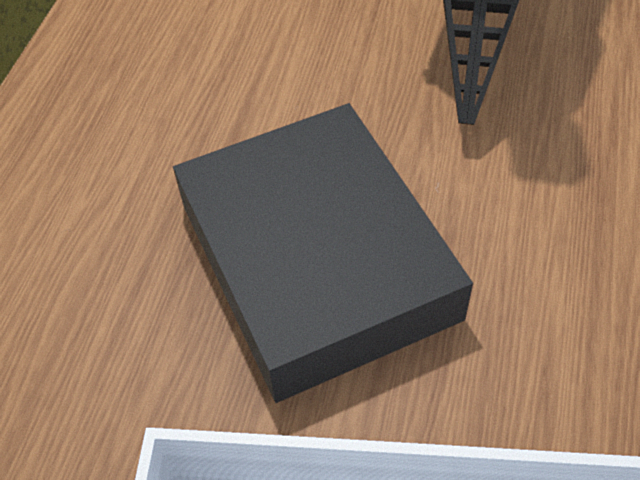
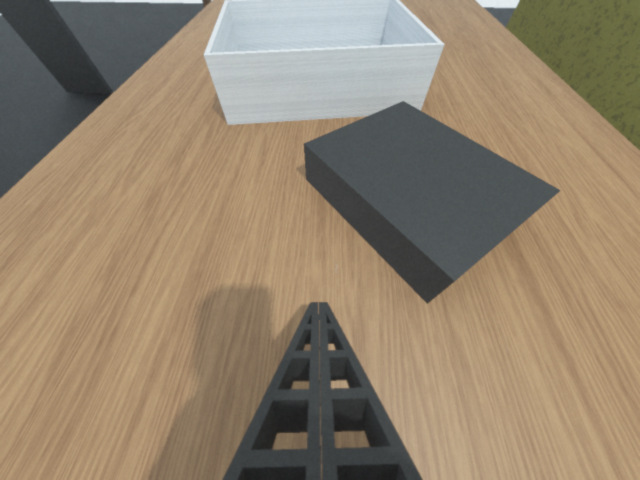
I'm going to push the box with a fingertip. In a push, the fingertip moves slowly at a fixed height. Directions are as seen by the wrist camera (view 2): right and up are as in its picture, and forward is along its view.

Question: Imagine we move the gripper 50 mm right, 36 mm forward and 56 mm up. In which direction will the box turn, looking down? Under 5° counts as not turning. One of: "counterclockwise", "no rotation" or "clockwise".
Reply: no rotation
